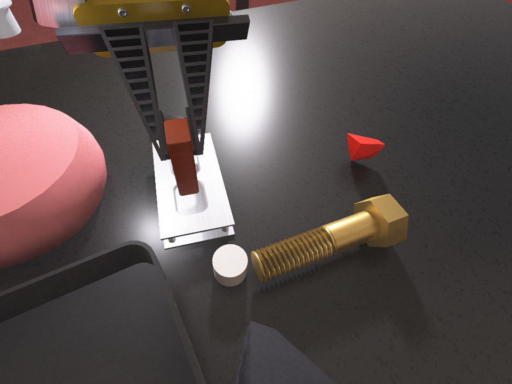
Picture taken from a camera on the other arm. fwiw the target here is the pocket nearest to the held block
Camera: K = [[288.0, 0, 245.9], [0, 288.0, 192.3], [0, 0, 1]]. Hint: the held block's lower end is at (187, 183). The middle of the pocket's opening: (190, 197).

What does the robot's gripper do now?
It's lined up and straight, so push it straight in.
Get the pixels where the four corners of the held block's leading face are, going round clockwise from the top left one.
(176, 173), (195, 170), (199, 193), (179, 196)
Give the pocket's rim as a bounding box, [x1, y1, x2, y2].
[174, 180, 207, 215]
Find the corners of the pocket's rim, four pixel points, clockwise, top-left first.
(174, 184), (201, 180), (207, 210), (178, 215)
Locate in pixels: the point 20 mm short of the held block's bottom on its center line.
(183, 161)
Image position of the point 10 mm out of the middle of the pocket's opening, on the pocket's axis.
(188, 188)
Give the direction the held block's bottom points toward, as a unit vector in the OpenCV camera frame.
[-0.03, 0.61, 0.79]
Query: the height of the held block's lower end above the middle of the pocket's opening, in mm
17.5
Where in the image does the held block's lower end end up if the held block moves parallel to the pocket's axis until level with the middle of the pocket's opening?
(190, 199)
